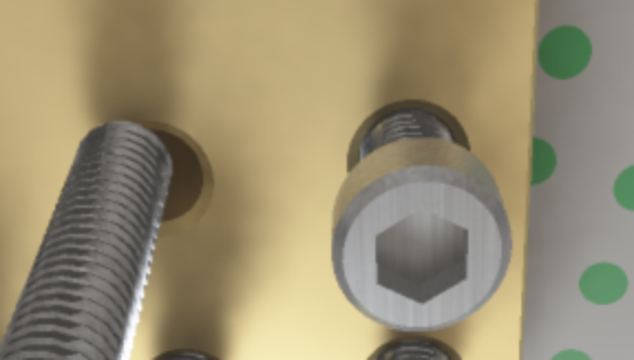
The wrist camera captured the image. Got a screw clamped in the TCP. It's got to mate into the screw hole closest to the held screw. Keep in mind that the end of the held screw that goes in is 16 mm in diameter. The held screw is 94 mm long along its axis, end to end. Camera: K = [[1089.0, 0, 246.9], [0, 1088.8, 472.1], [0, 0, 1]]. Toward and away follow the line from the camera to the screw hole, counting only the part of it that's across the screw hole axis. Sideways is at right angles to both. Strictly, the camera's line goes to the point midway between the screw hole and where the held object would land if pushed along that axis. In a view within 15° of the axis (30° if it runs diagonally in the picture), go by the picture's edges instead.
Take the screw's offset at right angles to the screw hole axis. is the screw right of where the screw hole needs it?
no
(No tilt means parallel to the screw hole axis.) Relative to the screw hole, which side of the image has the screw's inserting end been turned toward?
Left
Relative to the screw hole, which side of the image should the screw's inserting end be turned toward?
Right
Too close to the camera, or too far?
Too close.
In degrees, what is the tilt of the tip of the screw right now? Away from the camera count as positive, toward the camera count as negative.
-5.5°
